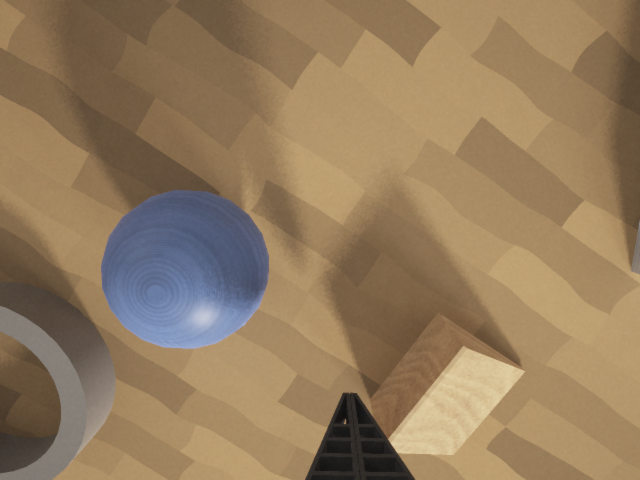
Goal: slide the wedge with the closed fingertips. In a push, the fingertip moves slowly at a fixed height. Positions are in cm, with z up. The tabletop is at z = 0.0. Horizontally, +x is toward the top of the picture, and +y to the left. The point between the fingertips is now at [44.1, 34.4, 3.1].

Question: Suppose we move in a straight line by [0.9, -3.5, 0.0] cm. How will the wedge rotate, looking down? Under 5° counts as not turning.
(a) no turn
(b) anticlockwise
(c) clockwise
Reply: c

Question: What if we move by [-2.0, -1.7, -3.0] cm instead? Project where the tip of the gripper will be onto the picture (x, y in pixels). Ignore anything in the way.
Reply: [377, 404]

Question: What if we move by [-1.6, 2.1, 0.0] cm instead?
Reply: [300, 436]

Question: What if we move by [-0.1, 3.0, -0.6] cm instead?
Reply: [281, 397]
